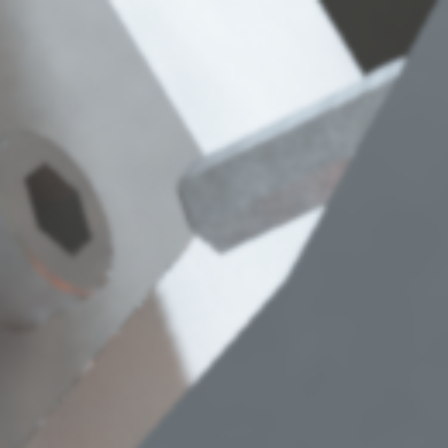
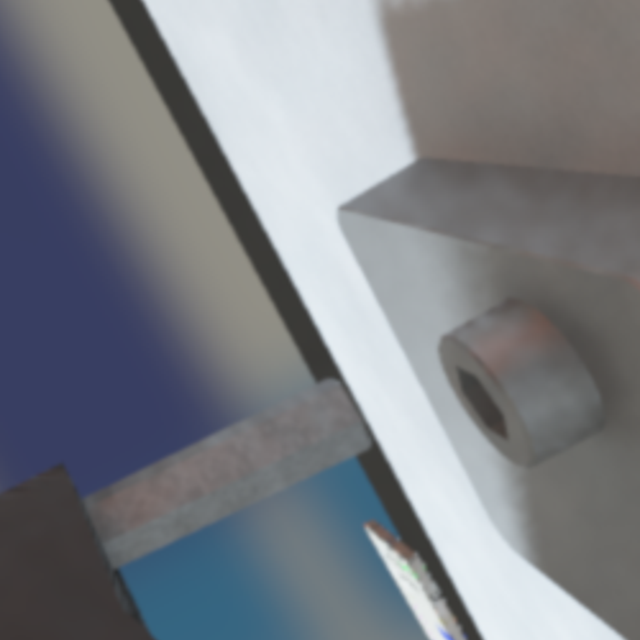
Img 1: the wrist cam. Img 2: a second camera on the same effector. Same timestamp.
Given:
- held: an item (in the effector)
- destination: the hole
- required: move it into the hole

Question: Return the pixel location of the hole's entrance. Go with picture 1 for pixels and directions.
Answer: [58, 209]
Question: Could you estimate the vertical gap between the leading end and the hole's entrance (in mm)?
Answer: 11
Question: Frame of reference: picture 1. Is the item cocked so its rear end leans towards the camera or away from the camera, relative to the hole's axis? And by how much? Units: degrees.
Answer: 0°
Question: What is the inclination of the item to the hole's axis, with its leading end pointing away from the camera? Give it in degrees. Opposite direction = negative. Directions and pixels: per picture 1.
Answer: 0
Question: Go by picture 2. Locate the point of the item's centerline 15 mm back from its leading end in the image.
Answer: [217, 476]
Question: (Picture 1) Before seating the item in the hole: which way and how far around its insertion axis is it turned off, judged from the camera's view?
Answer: counterclockwise 6°
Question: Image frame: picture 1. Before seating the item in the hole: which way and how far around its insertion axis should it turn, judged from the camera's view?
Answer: clockwise 6°
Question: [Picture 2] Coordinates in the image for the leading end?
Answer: [353, 410]
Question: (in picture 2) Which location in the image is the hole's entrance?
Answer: [482, 403]
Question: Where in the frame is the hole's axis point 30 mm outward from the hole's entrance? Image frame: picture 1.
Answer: [344, 42]
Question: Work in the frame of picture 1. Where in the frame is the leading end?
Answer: [200, 210]
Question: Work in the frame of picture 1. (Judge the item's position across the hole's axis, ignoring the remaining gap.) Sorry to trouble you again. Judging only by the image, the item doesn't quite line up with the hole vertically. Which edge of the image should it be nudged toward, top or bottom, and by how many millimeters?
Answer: Top, 6 mm
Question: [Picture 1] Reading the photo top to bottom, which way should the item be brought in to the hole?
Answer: Toward the top
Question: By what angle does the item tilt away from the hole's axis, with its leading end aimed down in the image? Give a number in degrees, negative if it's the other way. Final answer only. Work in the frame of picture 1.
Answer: -4
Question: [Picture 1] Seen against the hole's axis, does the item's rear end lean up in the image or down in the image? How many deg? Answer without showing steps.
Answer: 4° down
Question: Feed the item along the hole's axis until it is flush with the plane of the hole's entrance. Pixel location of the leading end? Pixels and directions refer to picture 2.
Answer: [458, 352]
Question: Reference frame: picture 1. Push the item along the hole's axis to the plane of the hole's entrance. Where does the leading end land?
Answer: [94, 270]
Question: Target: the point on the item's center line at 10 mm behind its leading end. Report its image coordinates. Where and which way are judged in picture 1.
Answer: [300, 162]
